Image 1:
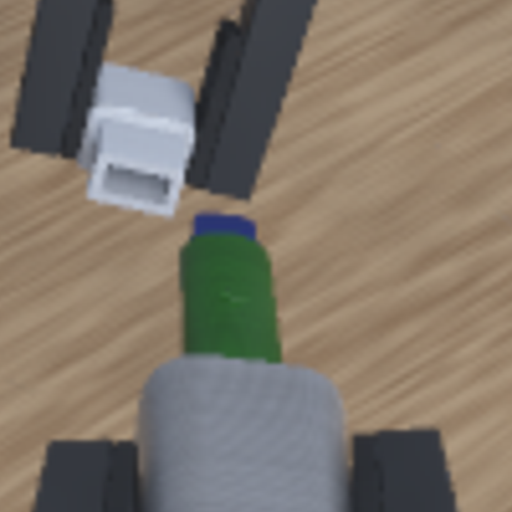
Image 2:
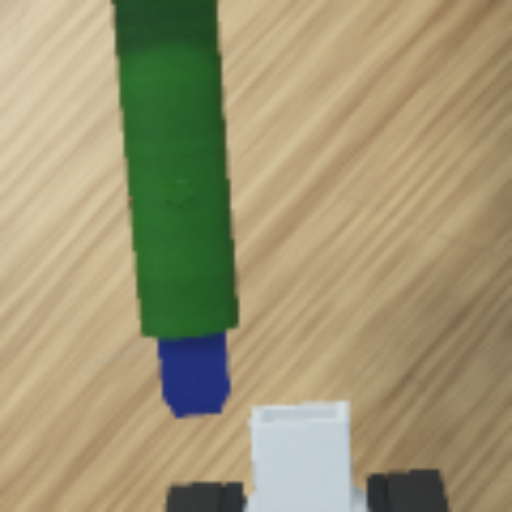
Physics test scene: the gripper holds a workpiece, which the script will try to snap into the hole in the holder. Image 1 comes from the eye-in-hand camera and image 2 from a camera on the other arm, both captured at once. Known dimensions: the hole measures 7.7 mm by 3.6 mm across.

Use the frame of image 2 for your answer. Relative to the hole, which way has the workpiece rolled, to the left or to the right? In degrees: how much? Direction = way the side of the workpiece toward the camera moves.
7° right
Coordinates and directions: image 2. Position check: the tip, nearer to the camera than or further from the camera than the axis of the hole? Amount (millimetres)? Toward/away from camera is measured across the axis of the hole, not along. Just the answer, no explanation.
3 mm further
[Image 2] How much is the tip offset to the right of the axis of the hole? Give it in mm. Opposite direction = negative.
-11
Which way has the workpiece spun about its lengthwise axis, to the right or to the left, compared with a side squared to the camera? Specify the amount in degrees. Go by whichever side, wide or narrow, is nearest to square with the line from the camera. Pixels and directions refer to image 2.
Unclear from this view: probably between 22° left and 8° right. I'd look again from closer, or from another side.
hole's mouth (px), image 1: [136, 184]
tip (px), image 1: [222, 221]
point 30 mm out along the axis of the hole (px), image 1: [135, 311]
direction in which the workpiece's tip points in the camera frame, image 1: [-0.05, -0.64, 0.77]
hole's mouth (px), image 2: [299, 413]
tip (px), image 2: [197, 412]
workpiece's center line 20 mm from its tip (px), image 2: [182, 228]
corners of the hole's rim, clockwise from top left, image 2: [263, 410], [335, 406], [336, 417], [262, 421]
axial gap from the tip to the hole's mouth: 0 mm
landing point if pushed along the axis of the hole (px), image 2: [198, 413]
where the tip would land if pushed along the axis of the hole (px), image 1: [221, 220]
